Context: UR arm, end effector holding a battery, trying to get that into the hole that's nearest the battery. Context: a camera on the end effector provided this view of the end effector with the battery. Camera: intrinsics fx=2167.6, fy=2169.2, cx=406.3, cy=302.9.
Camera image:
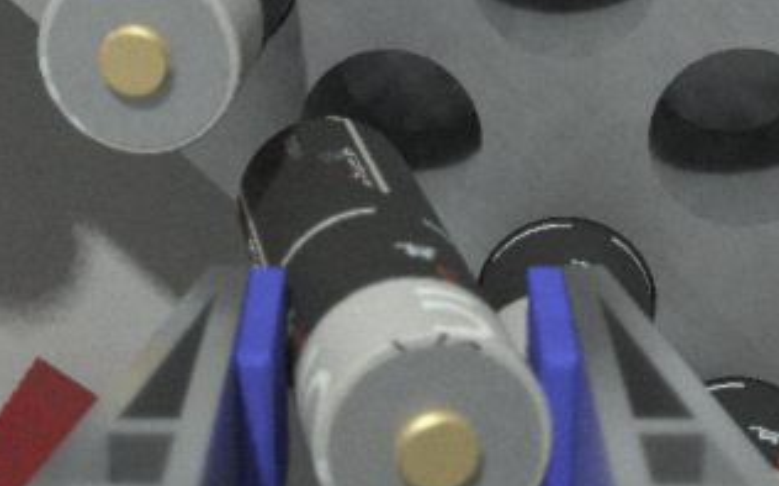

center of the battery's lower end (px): (325, 202)
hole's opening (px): (389, 138)
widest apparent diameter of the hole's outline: 185 px
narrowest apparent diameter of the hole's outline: 174 px
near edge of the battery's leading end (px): (352, 119)
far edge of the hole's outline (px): (359, 219)
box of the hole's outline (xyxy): [298, 49, 481, 224]
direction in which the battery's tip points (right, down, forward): [-0.16, -0.33, 0.93]
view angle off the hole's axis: 20°
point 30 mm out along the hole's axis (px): (342, 277)
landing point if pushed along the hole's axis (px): (335, 177)
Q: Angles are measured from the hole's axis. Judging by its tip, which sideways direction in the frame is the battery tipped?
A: Left
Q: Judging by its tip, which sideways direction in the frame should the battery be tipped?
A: Right
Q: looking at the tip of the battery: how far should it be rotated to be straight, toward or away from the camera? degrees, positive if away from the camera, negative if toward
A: -8°
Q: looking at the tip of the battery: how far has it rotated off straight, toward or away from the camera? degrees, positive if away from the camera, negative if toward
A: +8°
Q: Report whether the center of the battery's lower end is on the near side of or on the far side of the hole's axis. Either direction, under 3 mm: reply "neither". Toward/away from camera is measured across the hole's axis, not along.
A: far side
